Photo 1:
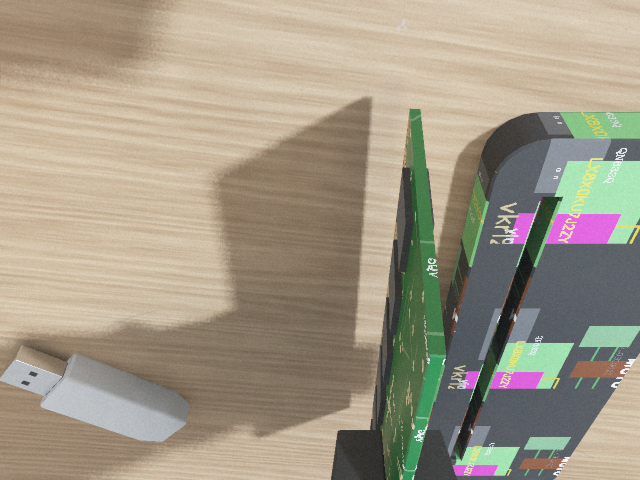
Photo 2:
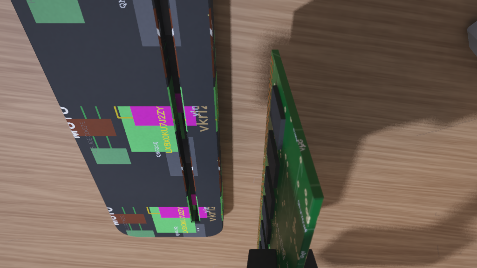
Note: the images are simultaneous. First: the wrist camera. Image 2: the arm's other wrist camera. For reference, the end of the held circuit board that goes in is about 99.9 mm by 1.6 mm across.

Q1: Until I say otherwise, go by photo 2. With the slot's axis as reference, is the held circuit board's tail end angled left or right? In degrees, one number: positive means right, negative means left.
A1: 4
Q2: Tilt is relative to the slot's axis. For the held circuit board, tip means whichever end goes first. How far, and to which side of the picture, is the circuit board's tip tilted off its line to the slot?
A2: 4° to the left
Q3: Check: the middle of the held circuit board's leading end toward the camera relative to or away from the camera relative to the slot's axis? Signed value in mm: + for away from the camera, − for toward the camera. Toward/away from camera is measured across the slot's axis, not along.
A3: 18.4
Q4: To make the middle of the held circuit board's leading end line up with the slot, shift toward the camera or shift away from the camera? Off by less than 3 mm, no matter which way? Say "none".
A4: toward
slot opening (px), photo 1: [490, 364]
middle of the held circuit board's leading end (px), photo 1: [387, 318]
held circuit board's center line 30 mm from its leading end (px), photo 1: [389, 457]
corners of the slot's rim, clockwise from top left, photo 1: [540, 203], [558, 203], [461, 459], [450, 459]
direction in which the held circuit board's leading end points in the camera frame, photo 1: [0.07, -0.69, 0.72]
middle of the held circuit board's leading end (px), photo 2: [264, 179]
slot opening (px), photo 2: [181, 132]
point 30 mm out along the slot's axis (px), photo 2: [166, 217]
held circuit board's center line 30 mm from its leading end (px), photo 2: [277, 263]
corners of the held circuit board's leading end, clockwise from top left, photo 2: [270, 58], [277, 58], [260, 247], [256, 247]
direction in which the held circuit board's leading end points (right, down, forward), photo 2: [-0.07, -0.69, 0.72]
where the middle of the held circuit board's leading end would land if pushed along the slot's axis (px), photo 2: [263, 174]
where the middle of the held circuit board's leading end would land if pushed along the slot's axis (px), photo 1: [386, 310]
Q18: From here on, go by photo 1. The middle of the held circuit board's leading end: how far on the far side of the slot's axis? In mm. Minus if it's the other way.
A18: -25.9
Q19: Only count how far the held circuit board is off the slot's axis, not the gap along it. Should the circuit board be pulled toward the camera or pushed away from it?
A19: pushed
